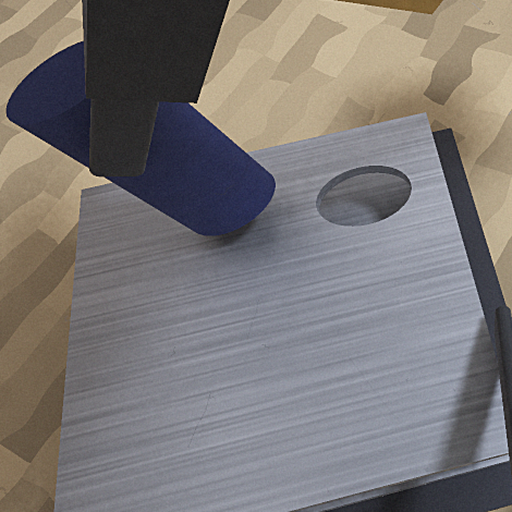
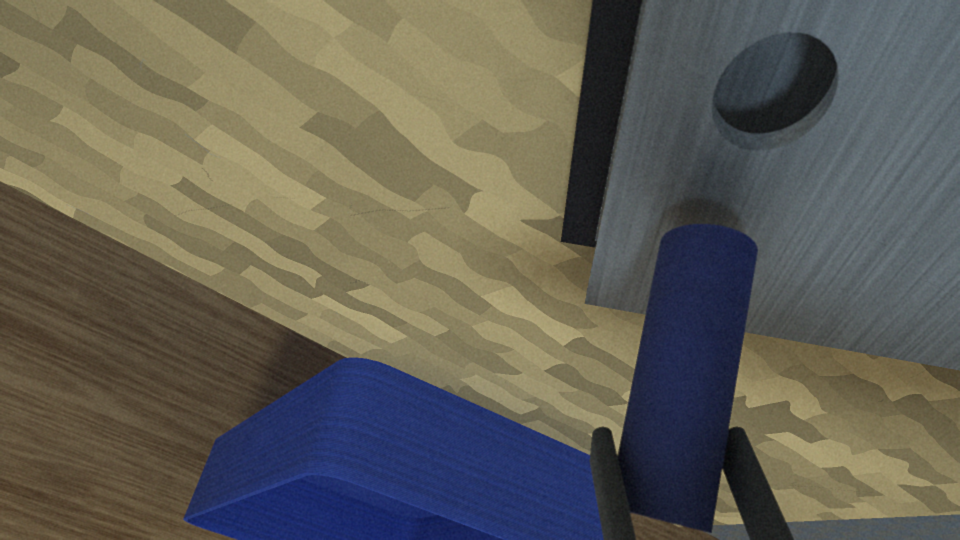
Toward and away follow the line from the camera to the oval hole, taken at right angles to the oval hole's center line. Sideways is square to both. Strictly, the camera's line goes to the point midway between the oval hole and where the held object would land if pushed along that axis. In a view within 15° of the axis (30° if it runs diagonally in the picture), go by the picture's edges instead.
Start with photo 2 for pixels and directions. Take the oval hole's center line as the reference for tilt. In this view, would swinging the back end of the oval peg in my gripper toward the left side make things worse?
Yes
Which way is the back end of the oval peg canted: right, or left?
It's canted left.
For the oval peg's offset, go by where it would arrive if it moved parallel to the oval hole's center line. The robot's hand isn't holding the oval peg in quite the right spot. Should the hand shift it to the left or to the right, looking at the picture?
It should shift it to the right.
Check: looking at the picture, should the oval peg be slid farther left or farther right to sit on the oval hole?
Farther right
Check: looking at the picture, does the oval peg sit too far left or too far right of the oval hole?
Too far left
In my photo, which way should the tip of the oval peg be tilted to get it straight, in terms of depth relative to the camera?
Away from the camera
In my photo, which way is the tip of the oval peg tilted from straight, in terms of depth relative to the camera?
Toward the camera
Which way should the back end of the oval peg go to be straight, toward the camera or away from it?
Toward the camera, by 14°.
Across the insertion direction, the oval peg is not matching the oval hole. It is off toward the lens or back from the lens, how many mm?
Back from the lens, 30.0 mm.
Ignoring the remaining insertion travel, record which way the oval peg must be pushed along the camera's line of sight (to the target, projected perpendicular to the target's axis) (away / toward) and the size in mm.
Toward, 30.0 mm
